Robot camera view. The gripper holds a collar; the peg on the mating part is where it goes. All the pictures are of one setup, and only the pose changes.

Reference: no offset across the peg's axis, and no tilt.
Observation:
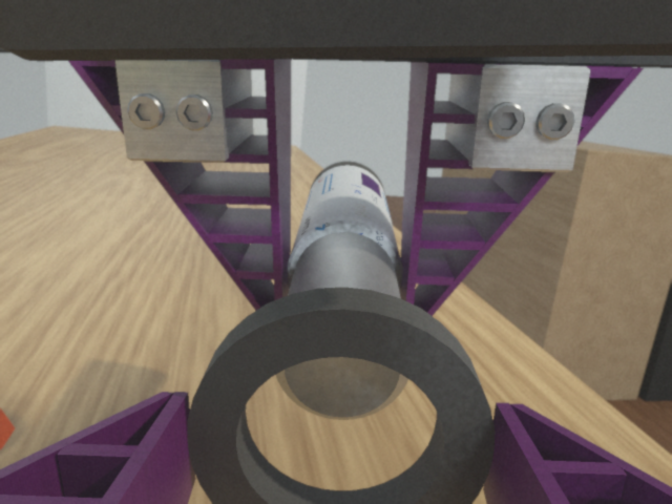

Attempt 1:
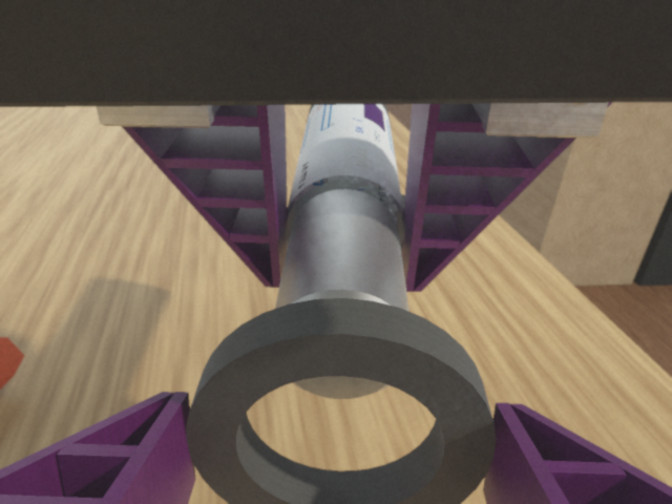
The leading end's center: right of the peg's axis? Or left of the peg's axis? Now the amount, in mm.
0 mm
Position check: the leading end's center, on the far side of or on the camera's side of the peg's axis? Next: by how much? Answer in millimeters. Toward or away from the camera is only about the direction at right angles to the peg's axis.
0 mm
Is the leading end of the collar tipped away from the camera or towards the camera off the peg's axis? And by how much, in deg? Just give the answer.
0°
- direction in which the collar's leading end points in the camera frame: [0.03, -0.53, 0.85]
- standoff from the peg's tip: 10 mm

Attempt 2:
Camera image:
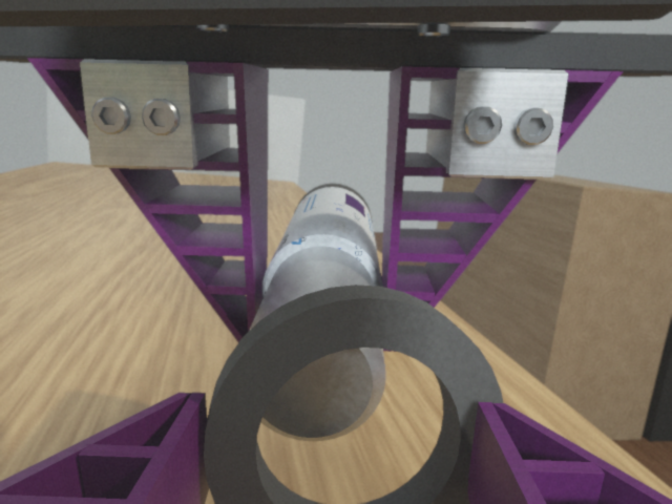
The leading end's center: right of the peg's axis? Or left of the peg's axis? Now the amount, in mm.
6 mm right
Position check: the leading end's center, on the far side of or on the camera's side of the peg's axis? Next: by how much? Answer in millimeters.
2 mm to the far side
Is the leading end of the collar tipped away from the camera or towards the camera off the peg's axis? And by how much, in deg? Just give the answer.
5° away
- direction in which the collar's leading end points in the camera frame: [-0.15, -0.19, 0.97]
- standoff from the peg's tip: 6 mm

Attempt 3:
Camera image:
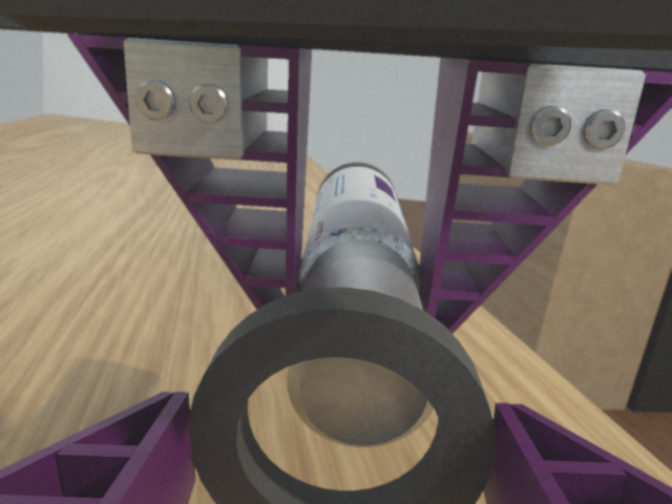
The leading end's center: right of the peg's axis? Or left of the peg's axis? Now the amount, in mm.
3 mm left
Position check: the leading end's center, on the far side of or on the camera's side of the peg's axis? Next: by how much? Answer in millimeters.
1 mm to the far side
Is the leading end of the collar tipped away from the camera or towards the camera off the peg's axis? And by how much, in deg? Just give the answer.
0°
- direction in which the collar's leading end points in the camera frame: [0.06, -0.34, 0.94]
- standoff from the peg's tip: 4 mm

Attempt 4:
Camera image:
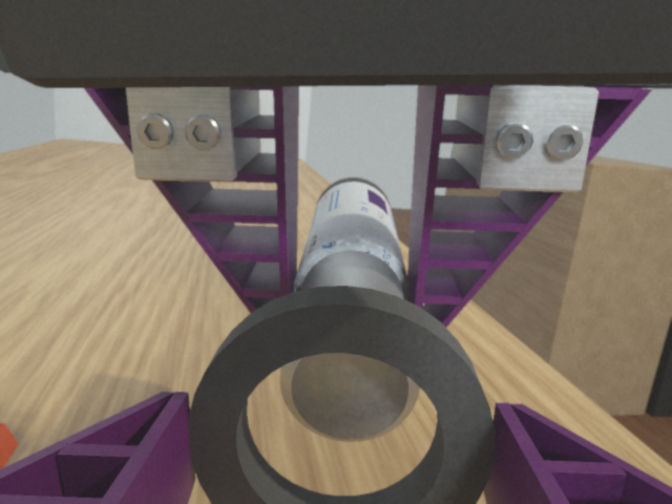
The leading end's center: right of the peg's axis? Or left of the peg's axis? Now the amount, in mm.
1 mm left
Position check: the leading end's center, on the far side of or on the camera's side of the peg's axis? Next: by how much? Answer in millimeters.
2 mm to the camera's side
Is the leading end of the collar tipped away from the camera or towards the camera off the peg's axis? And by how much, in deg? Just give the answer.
2° away
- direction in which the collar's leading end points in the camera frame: [0.05, -0.28, 0.96]
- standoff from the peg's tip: 10 mm

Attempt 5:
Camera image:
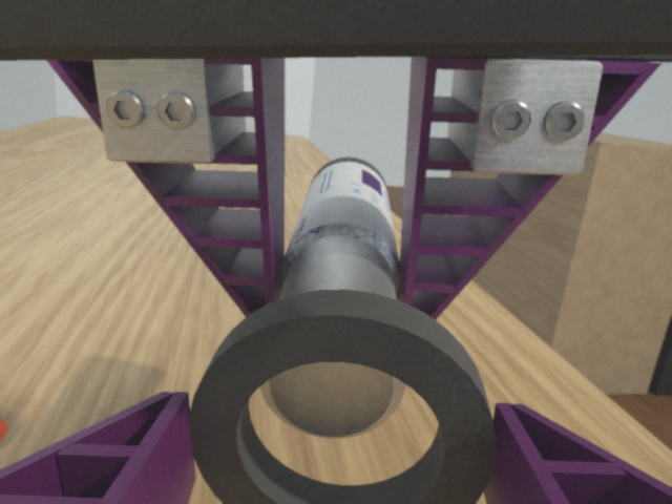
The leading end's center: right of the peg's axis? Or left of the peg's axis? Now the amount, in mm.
2 mm right
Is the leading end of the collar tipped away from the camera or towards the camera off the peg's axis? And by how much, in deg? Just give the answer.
3° towards
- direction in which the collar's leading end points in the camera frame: [0.09, -0.39, 0.92]
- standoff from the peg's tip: 6 mm

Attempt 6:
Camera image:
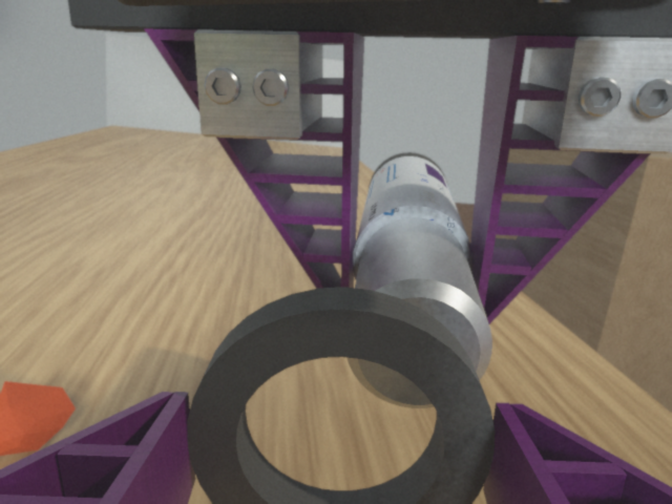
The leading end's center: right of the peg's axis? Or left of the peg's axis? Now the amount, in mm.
10 mm left
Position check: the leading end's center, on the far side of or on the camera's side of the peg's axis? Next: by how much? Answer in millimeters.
4 mm to the far side
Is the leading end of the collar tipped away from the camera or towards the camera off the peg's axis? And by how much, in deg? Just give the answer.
0°
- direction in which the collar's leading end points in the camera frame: [0.03, -0.34, 0.94]
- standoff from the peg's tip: 10 mm

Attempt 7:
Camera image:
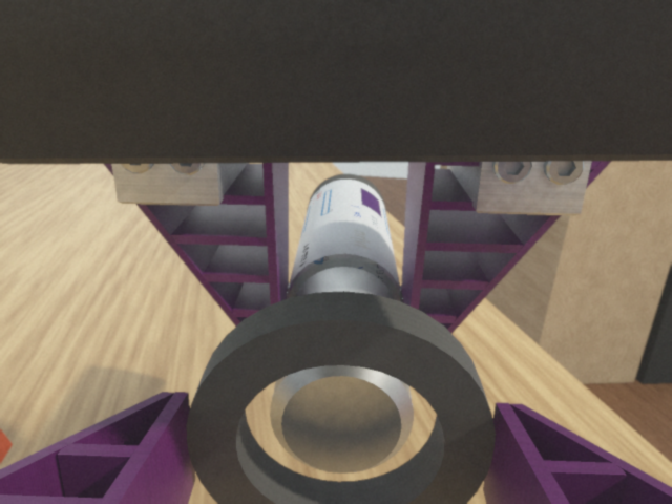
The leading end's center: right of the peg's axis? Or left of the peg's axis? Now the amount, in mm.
0 mm
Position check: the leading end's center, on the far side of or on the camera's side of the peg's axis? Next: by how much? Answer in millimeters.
7 mm to the camera's side
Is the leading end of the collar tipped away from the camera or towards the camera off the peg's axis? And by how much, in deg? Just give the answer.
4° towards
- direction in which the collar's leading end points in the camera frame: [0.02, -0.43, 0.90]
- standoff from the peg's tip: 6 mm
